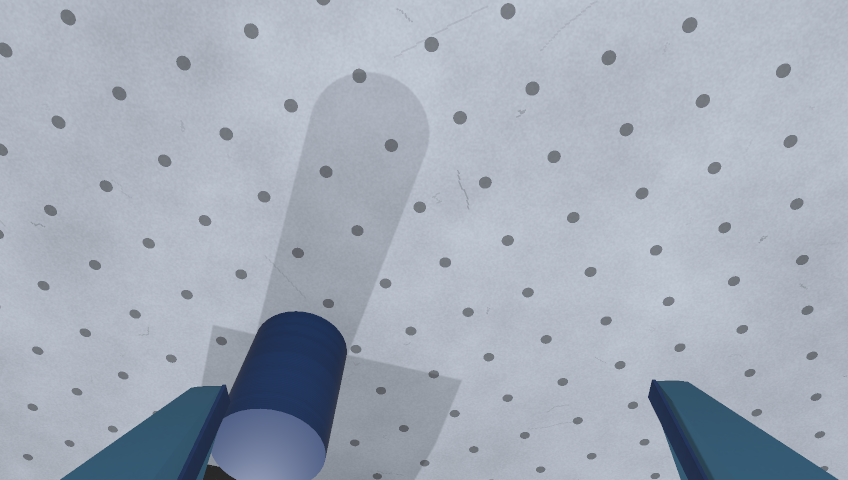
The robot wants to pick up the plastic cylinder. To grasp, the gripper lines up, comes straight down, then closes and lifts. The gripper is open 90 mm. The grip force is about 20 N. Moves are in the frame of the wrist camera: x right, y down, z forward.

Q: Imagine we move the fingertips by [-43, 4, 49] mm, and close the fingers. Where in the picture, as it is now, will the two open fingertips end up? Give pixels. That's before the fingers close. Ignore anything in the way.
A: [144, 360] and [439, 356]

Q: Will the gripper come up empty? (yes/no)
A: no

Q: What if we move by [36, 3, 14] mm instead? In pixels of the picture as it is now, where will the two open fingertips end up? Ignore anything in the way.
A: [398, 388] and [776, 383]

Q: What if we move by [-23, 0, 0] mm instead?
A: [122, 391] and [541, 386]

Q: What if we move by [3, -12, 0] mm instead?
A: [243, 337] and [664, 332]

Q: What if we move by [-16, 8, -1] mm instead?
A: [149, 431] and [573, 427]
